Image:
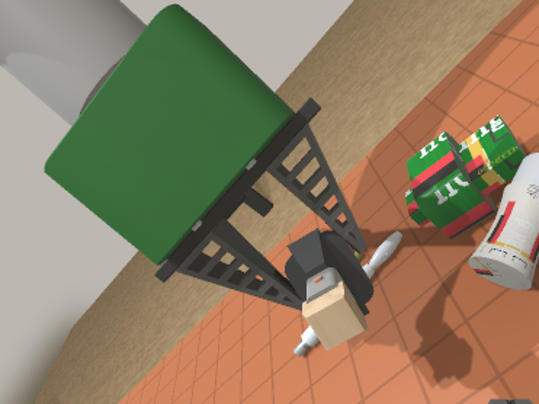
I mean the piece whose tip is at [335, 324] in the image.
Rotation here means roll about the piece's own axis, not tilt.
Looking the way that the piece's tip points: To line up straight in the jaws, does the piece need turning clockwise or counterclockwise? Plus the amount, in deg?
16 deg clockwise
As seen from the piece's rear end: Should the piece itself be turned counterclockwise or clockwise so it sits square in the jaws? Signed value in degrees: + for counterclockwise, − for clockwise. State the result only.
-16
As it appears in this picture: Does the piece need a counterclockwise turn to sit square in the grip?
yes
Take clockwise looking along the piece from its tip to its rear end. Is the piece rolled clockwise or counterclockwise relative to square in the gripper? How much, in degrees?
16 deg clockwise
